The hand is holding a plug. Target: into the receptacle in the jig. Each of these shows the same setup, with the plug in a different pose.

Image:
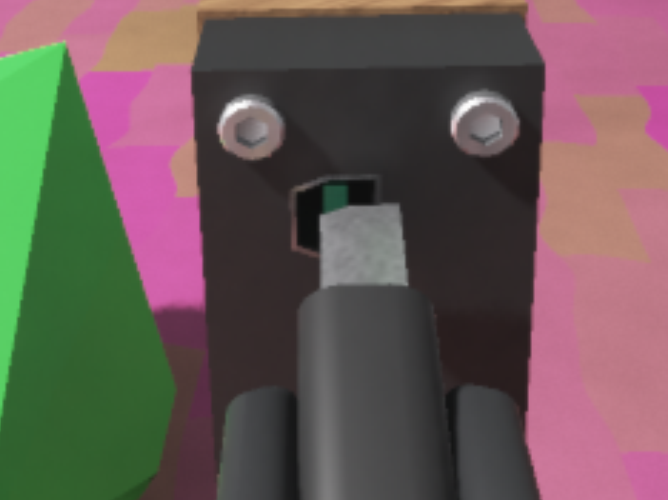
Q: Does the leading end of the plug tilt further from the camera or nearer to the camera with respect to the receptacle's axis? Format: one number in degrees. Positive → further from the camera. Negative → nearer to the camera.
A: -15.9
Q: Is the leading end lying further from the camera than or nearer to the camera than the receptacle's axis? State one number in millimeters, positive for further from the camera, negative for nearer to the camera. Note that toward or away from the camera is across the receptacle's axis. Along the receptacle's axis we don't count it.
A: 0.1
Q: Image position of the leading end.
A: (359, 234)
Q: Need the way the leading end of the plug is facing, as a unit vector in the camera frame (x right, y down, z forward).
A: [0.01, -0.60, 0.80]
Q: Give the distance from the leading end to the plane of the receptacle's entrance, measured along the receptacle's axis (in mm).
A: 2.9

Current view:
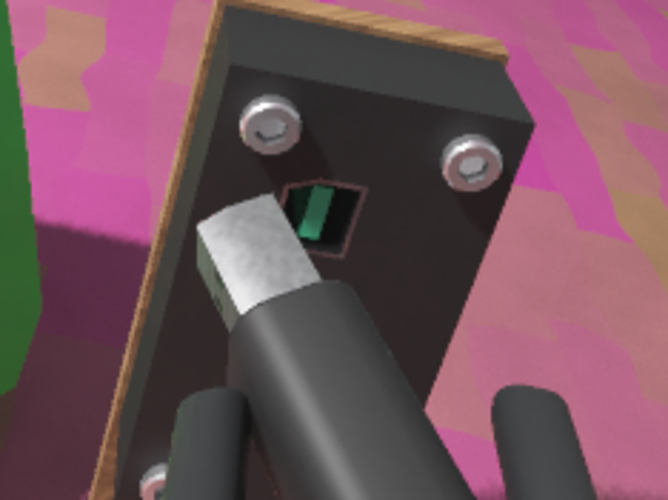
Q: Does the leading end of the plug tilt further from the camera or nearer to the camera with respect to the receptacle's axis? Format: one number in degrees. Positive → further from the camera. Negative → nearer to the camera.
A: -20.0
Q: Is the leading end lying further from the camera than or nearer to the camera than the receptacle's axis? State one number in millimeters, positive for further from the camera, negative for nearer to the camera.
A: -8.9
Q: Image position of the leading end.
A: (232, 231)
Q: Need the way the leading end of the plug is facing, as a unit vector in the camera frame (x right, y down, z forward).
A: [-0.41, -0.63, 0.65]
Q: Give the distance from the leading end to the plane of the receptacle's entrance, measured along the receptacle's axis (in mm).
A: 13.7

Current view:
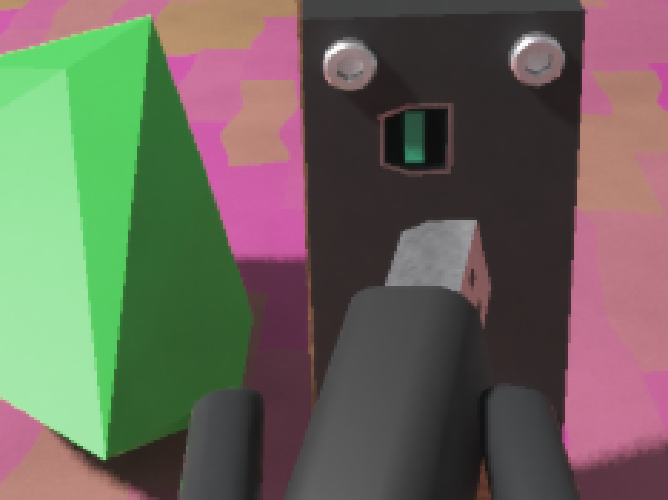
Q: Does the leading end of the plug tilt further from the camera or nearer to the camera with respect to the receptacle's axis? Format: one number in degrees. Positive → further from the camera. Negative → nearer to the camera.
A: -7.4
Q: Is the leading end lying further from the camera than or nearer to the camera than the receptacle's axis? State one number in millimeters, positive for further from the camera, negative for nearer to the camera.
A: -2.1
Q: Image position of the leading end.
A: (445, 253)
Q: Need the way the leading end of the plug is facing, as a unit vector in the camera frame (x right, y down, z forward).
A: [0.28, -0.50, 0.82]
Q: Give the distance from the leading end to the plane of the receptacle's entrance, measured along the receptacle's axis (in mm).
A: 30.0

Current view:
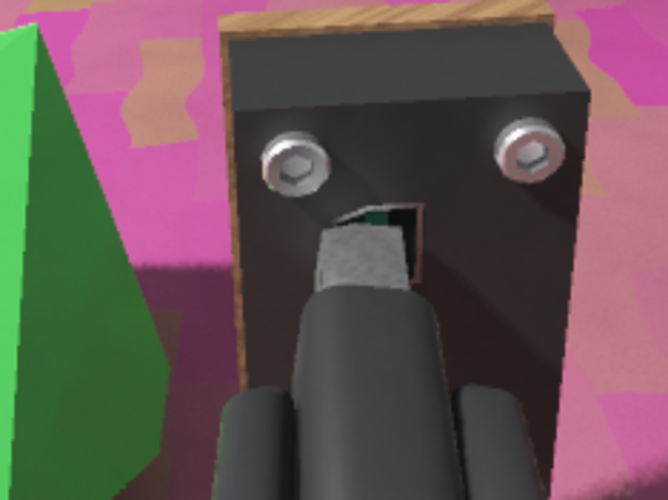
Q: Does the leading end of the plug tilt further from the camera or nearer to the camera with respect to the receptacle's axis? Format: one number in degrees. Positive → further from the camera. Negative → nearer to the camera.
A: -1.6
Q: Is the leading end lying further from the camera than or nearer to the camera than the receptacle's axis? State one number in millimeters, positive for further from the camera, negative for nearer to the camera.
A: 0.3
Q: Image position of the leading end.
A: (356, 256)
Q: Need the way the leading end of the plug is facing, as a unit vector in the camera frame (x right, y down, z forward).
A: [0.01, -0.48, 0.88]
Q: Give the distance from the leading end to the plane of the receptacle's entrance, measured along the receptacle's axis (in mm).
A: 0.5

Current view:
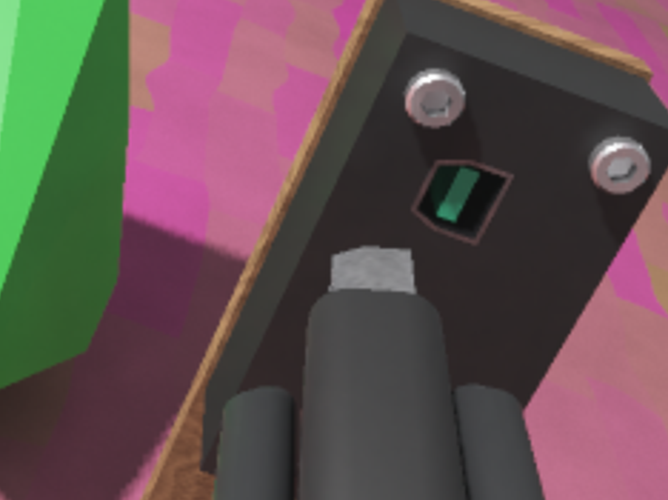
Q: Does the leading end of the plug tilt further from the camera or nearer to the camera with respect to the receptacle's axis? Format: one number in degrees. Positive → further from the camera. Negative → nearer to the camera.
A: 3.8
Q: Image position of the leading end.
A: (368, 282)
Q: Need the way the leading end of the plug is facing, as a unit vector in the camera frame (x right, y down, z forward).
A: [0.05, -0.34, 0.94]
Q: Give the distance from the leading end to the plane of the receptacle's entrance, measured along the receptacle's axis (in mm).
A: 14.4
